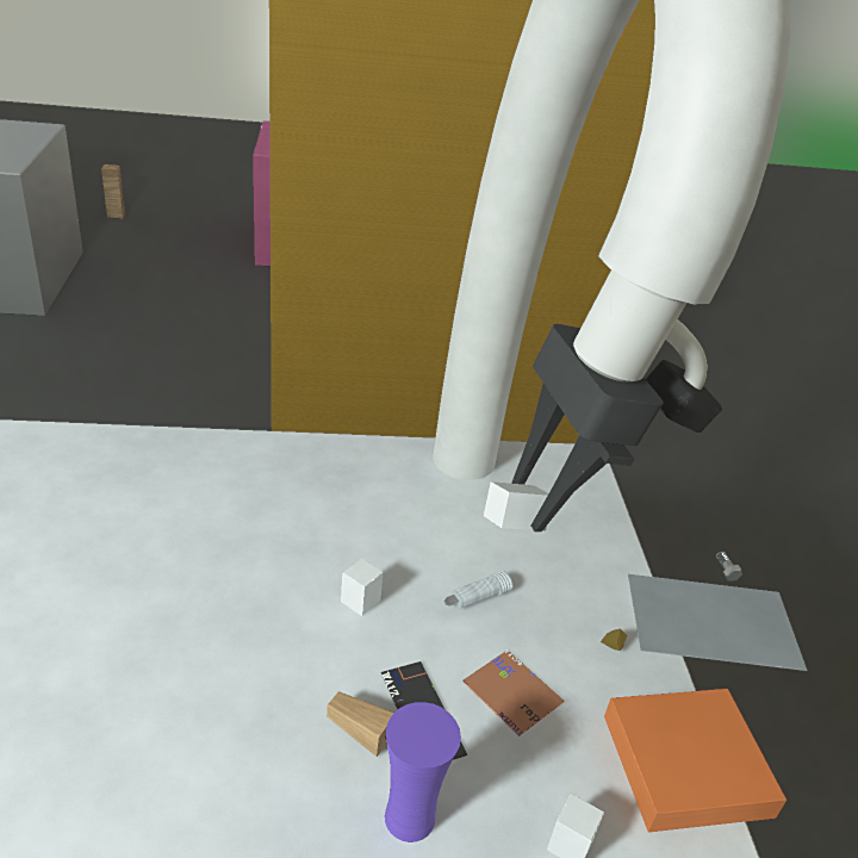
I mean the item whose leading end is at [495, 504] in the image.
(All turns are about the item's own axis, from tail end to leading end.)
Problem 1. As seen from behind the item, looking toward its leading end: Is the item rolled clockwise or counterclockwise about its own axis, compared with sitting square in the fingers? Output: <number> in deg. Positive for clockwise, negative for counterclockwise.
25
